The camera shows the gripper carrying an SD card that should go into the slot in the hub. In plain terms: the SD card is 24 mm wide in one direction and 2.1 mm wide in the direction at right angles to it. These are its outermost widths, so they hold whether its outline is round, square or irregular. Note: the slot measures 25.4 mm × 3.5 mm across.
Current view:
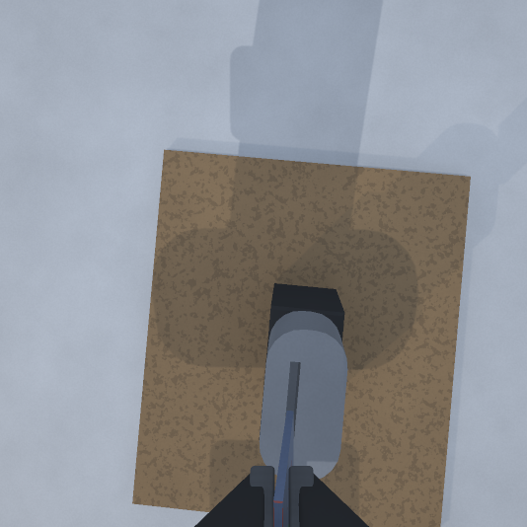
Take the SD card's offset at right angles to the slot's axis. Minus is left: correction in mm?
1 mm

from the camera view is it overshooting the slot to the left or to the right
to the left

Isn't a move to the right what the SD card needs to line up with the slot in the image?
Yes

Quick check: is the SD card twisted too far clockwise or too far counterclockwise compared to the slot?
counterclockwise

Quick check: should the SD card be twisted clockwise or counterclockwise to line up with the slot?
clockwise

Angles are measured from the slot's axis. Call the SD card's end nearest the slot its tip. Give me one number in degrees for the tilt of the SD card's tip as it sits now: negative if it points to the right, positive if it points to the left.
-5°

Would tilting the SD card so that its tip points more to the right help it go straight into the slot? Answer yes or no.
no

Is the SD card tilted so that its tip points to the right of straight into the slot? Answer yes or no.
yes

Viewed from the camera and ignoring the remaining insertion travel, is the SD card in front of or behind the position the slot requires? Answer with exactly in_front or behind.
behind
